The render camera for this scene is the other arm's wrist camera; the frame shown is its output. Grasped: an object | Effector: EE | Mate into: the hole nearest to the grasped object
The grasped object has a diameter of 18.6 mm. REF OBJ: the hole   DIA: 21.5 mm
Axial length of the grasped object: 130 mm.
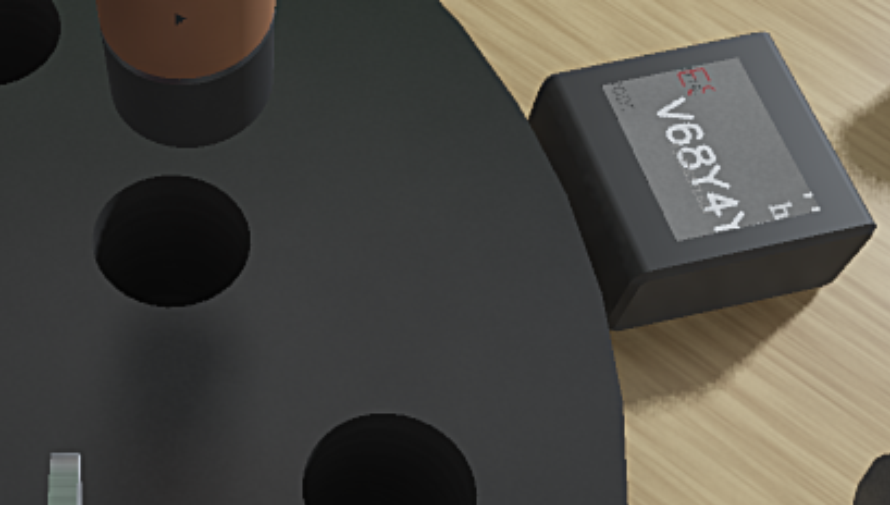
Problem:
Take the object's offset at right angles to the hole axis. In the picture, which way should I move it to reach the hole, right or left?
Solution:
left
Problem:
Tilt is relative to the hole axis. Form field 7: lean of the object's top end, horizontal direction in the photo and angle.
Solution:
Left, 4°
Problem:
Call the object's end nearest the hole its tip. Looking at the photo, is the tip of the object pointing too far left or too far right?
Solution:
It's pointing too far right.
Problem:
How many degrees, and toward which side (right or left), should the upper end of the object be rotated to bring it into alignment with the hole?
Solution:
4° to the right
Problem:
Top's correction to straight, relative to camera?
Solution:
4° away from the camera.
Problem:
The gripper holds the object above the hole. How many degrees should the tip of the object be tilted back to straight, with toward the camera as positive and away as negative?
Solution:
+4°
